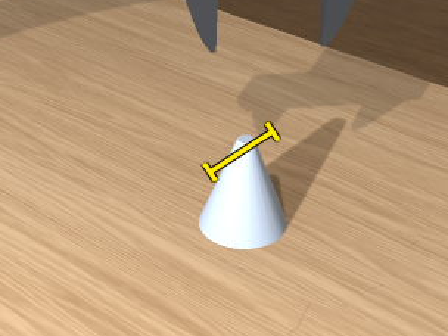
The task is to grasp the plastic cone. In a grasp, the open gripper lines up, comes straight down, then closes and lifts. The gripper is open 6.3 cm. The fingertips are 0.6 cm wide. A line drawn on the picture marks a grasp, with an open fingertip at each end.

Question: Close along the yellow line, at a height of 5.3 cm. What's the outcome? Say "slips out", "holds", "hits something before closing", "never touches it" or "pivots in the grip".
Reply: holds
